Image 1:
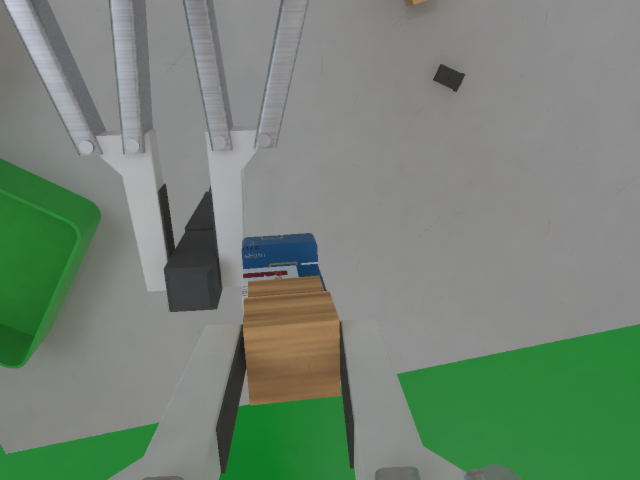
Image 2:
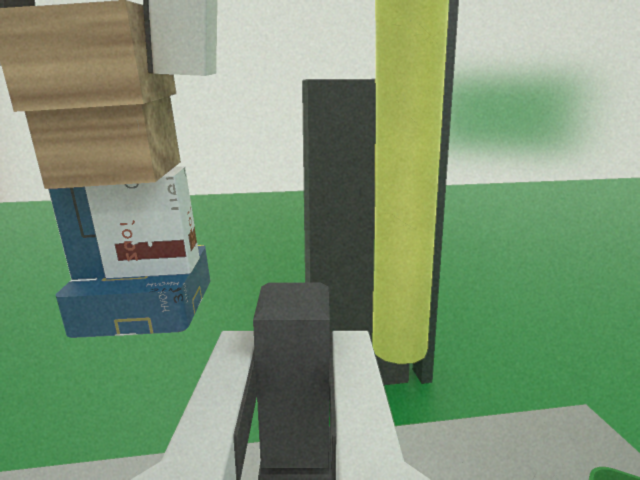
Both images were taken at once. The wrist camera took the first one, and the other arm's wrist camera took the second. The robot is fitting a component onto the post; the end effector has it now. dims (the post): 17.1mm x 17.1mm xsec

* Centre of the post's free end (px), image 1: (189,291)
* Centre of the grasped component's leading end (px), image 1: (280,268)
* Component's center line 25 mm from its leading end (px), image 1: (284,299)
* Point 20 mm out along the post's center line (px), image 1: (178,318)
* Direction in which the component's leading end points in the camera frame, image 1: [-0.13, -0.33, 0.94]
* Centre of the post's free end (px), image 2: (293,294)
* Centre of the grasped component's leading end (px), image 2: (145,306)
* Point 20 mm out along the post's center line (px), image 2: (291,213)
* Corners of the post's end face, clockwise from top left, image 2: (268,282), (320,282), (320,307), (262,307)
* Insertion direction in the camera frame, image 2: [0.00, 0.94, 0.35]
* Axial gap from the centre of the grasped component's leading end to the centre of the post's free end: 0.9 mm
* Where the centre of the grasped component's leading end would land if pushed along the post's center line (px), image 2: (145,310)
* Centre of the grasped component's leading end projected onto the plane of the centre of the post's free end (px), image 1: (280,267)
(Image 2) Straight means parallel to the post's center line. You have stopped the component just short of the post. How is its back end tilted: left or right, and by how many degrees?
Left, 3°
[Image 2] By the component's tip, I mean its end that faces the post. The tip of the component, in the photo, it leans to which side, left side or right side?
right
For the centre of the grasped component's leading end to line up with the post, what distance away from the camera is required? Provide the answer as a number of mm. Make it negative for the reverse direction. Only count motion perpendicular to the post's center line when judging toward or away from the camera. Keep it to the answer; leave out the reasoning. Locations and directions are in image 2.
0.5
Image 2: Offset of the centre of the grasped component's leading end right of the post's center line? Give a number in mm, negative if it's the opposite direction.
-33.3
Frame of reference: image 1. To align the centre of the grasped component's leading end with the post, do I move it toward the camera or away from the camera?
Away
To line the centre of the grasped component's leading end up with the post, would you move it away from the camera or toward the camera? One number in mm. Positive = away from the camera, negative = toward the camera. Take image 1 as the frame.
16.4
